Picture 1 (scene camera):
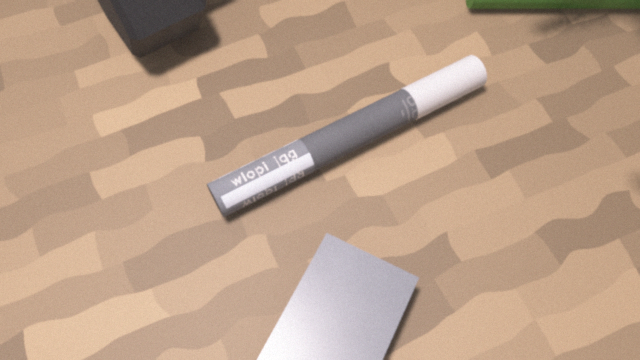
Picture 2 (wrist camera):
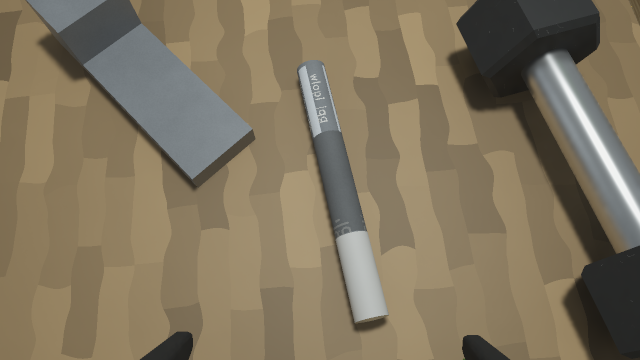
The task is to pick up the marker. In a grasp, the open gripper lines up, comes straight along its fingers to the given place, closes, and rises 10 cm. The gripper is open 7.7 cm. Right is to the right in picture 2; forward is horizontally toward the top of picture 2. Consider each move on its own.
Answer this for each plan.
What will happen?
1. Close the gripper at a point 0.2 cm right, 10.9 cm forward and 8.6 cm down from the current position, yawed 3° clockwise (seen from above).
A finger hits the stepped block on the way in.
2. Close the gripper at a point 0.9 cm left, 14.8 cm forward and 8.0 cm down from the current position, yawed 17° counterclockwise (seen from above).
It slips out of the fingers as they lift.
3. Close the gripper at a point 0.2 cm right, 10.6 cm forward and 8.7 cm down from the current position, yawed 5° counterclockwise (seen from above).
It's held firmly, and lifts cleanly.
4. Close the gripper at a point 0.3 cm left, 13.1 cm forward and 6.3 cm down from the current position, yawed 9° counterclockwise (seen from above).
The fingers miss it, and close on air.
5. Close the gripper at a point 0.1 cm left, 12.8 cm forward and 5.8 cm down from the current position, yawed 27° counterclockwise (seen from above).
The fingers miss it, and close on air.
